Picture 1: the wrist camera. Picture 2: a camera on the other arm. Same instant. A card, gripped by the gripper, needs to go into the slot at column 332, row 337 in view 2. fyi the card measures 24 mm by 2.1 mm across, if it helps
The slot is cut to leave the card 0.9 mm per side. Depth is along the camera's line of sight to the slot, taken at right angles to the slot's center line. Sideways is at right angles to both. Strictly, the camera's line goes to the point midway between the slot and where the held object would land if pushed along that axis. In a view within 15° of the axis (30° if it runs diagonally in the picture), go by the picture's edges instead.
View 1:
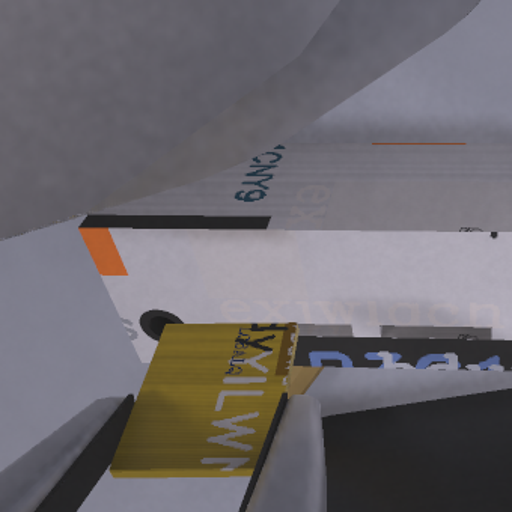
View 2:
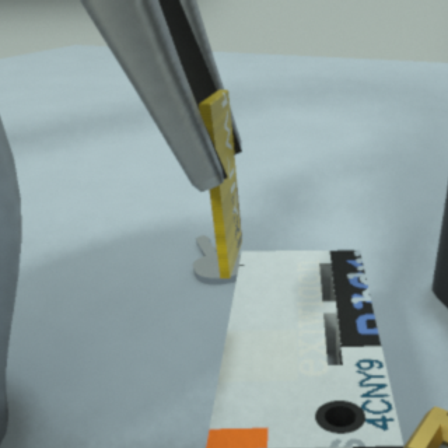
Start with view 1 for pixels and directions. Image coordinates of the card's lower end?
(232, 326)

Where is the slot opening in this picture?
(297, 329)

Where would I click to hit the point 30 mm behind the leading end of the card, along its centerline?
(194, 462)

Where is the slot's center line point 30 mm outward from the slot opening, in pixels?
(269, 432)

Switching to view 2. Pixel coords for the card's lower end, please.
(232, 258)

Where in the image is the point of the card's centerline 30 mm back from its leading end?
(216, 108)

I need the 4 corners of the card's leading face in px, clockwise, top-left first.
(234, 241), (242, 241), (230, 279), (220, 279)

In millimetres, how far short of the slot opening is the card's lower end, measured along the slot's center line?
23.9 mm

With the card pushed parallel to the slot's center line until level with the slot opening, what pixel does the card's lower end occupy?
(242, 346)

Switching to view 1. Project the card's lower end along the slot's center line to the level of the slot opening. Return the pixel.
(262, 248)

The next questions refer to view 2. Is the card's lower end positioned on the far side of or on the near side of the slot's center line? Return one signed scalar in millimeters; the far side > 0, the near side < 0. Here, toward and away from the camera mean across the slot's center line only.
-2.8

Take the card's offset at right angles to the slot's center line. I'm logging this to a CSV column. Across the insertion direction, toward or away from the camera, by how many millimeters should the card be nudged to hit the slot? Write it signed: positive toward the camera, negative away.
-2.8

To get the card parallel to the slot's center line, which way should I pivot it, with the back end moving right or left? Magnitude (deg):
right, 0.1 degrees

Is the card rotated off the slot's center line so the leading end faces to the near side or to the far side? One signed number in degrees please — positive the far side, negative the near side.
-4.1

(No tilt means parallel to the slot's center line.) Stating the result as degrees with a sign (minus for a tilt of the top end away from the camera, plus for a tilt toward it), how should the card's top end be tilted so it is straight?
+4.1°

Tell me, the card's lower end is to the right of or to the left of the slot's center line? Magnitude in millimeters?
left, 23.8 mm

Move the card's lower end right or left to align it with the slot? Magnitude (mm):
right, 23.8 mm

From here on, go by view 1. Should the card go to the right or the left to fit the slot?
It should go to the right.

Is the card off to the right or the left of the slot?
It's off to the left.
